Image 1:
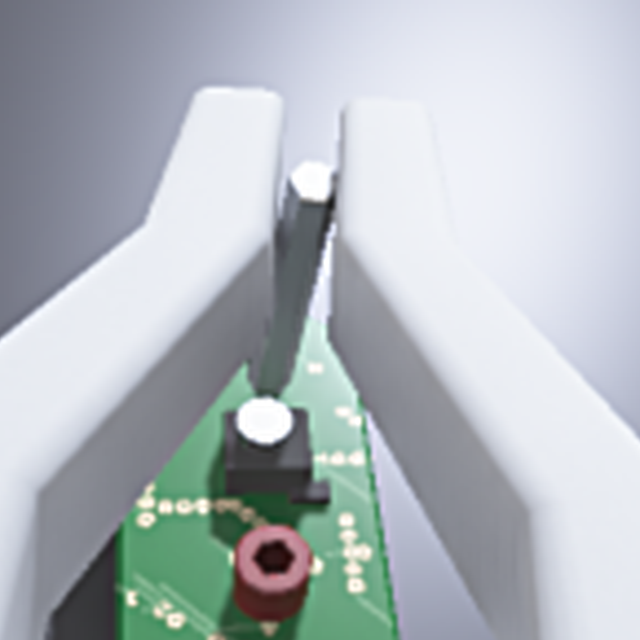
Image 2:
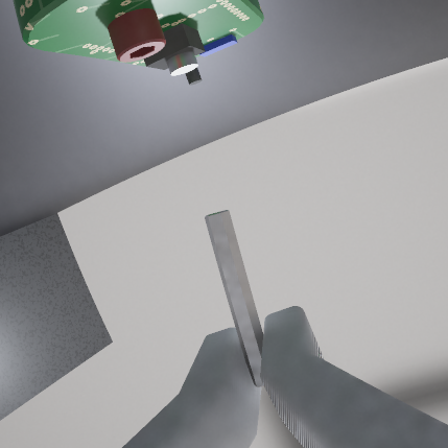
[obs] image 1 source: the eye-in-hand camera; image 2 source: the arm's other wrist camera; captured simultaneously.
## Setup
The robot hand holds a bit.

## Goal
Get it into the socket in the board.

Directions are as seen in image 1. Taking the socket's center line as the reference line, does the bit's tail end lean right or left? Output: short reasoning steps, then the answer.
Tip at (268, 380)
30 mm back along its center line: (309, 204)
If it were straight, that would be at (290, 170)
The difference has a component of 22.9 px right
At about 11.22 px/mm, that's 22.9 / 11.22 = 2.0 mm
Its tail end leans asin(2.0 / 30) = 4° that way, so its tip points left
=> right

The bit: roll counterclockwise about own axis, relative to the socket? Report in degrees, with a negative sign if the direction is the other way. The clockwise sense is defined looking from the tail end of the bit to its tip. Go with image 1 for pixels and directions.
-9

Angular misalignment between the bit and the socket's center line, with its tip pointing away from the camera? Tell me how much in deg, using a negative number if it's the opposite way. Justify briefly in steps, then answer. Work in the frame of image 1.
If it were straight, the bit would be seen about 39° from end-on
It's seen about 32° from end-on
Its tail end leans 39 - 32 = 7° toward the camera, so its tip points away from the camera
=> 7

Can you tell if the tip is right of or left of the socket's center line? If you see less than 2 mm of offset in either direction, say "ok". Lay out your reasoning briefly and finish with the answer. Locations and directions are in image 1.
Tip at (268, 380), socket at (273, 557)
Gap along the axis ≈ 32.7 mm
Pushed straight in, it lands at (249, 554)
Its miss has a component of 24.3 px left
Scale that way ≈ 8.43 px/mm
Offset = 24.3 / 8.43 = 2.9 mm
=> left
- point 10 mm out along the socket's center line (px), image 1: (279, 509)
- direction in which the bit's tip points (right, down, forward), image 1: [-0.18, 0.64, 0.75]
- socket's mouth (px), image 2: (142, 52)
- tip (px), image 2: (216, 212)
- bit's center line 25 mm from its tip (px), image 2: (252, 342)
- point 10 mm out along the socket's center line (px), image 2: (159, 101)
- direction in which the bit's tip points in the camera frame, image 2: [-0.26, -0.96, -0.09]
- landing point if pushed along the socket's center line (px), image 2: (156, 46)

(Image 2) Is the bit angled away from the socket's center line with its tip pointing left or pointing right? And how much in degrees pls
right, 5 degrees

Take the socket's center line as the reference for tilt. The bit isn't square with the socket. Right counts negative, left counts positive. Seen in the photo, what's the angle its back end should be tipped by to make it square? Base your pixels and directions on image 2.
-5°
